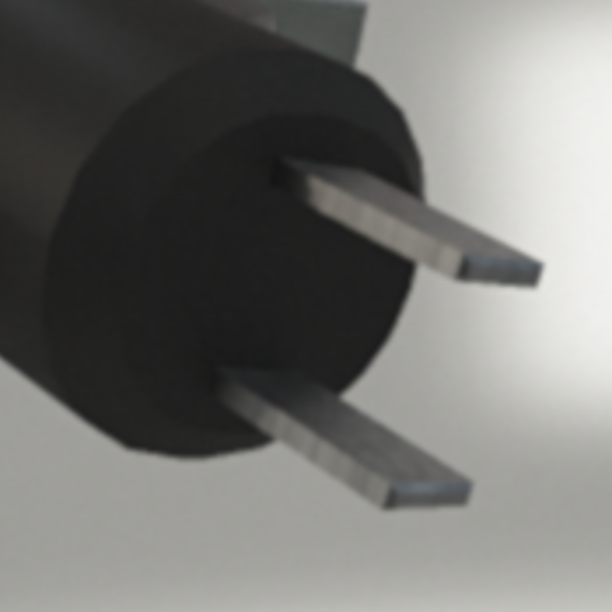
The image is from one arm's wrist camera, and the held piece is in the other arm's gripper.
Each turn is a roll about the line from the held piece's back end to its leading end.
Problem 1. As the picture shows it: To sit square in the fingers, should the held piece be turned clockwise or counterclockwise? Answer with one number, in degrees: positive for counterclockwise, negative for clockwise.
5
